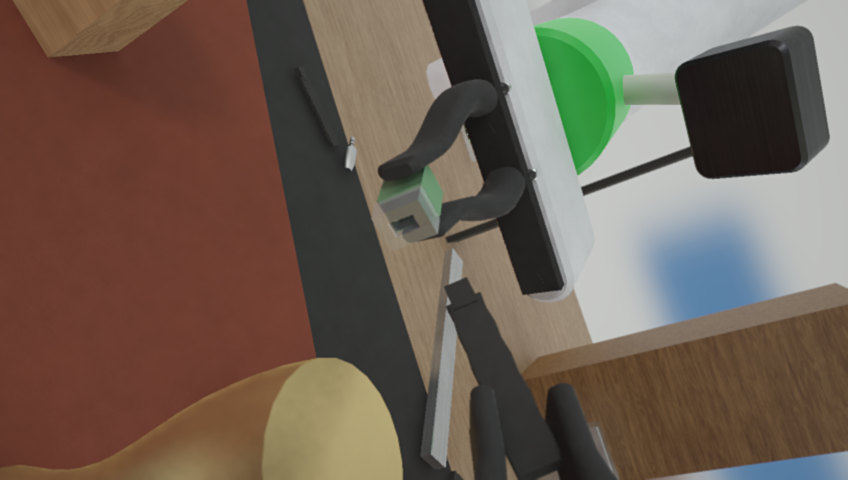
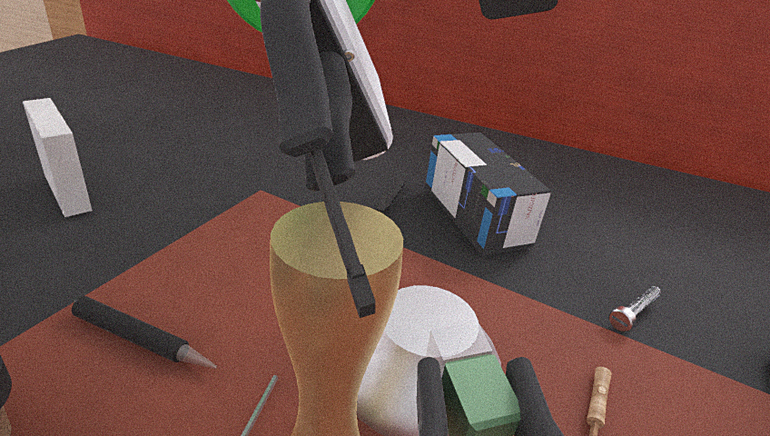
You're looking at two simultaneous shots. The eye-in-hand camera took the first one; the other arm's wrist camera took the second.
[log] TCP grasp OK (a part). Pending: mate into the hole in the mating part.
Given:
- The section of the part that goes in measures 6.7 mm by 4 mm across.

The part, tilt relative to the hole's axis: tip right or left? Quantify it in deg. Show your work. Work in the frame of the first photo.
Tip at (457, 286)
50 mm back along its center line: (525, 436)
If it were straight, that would be at (445, 449)
The difference has a component of 77.1 px right
At about 5.21 px/mm, that's 77.1 / 5.21 = 14.8 mm
Its rear end leans asin(14.8 / 50) = 17° that way, so its tip points left
Answer: 17° left
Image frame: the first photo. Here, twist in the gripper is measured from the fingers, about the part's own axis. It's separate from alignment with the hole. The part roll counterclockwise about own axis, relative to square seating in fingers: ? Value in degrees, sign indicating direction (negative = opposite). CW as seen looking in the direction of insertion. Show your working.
Across its tip, its midline runs from (445, 291) to (468, 282)
Square in the fingers, that would run from (445, 288) to (469, 285)
So it's rolled about 18° counterclockwise
Answer: 18
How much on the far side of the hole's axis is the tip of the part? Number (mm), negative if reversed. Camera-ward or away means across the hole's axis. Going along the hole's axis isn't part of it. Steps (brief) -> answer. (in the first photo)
The first photo: tip at (457, 286), hole at (404, 226)
The second photo: tip at (367, 310), hole at (449, 345)
Let g be the gap along the axis, d the offset away from the first photo's camera, and s the offset to the right in the first photo
s ≈ 16.3 mm
In the first photo it looks 12.6 mm out along the axis: 0.55 g + 0.83 d - 0.08 s = 12.6
In the second photo it looks 14.3 mm out along the axis: 0.85 g - 0.1 d + 0.52 s = 14.3
Solving: g = 8.2 mm, d = 11.3 mm
Answer: 11.3
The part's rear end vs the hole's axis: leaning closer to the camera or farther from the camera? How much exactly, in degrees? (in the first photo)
5° closer
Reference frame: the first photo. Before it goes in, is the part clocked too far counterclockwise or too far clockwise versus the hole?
clockwise
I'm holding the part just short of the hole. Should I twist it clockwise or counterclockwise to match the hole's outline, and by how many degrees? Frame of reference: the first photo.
Counterclockwise, 8 degrees.
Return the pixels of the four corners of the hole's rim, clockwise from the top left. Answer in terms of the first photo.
(389, 224), (412, 215), (419, 228), (396, 236)
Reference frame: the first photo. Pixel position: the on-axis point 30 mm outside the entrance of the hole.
(387, 298)
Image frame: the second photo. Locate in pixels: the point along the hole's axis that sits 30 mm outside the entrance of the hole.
(411, 259)
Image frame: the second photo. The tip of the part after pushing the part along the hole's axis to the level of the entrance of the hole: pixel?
(376, 338)
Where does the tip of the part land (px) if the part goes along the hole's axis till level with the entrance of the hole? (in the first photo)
(458, 268)
